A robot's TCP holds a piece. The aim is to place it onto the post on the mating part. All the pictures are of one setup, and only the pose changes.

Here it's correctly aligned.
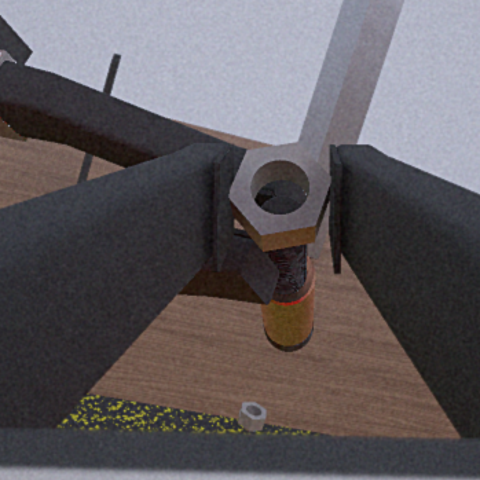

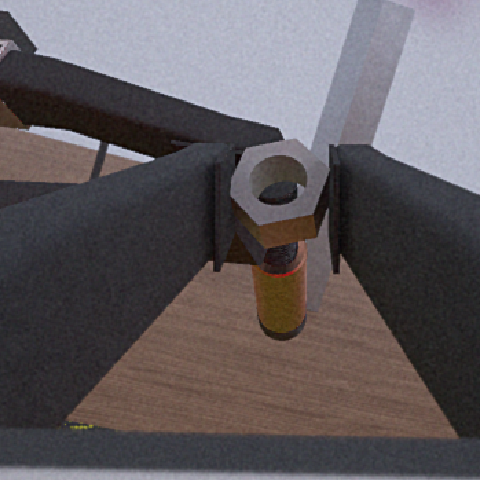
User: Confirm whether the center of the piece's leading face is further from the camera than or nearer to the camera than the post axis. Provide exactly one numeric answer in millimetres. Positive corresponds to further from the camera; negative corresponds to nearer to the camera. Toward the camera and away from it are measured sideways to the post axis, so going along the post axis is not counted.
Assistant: -12

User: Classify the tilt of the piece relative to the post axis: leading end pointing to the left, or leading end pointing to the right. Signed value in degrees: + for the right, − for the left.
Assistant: 5

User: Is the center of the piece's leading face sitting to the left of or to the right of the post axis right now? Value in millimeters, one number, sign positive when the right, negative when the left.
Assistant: 2

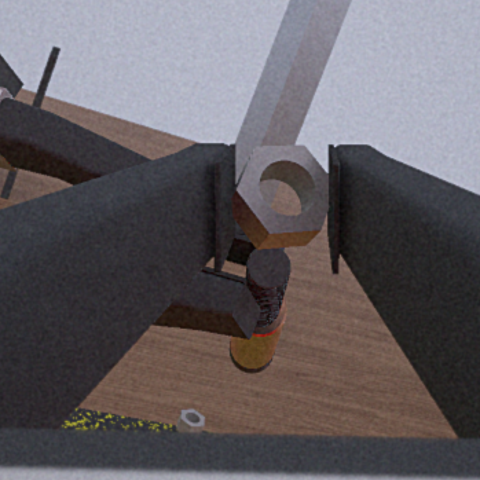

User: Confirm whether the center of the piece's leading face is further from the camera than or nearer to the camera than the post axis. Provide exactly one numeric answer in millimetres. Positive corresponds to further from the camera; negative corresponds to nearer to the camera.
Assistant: 2

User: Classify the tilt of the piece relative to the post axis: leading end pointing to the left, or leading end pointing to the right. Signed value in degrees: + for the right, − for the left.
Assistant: -12

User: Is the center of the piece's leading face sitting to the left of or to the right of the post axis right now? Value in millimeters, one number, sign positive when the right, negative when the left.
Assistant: -2
